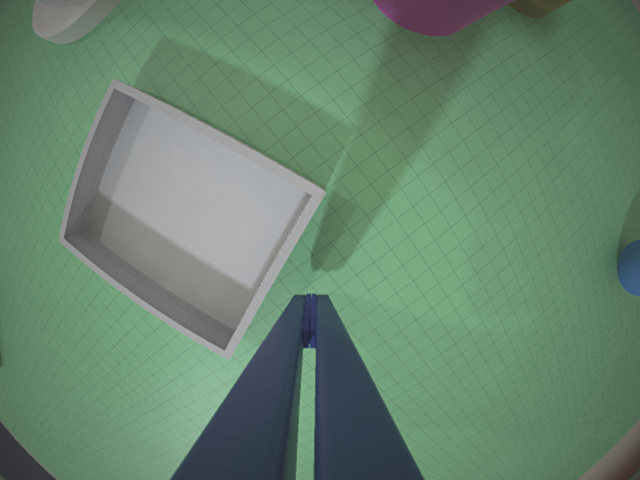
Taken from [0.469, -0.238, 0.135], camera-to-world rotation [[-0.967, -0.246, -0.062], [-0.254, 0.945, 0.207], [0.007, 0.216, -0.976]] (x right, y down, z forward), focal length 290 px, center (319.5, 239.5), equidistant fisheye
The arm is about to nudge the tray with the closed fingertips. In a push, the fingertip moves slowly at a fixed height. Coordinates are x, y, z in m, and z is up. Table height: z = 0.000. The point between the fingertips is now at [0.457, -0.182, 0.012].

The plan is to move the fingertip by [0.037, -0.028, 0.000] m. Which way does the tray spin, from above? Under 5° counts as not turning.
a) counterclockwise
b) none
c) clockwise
a

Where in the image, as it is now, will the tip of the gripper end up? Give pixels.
[244, 223]

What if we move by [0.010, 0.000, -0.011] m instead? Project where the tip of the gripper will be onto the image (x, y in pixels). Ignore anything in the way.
[293, 286]

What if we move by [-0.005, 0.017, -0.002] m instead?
[313, 331]

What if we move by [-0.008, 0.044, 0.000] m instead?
[305, 376]

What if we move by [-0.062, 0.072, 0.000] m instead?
[381, 421]

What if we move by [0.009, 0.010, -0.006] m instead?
[289, 309]

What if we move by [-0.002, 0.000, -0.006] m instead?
[314, 297]
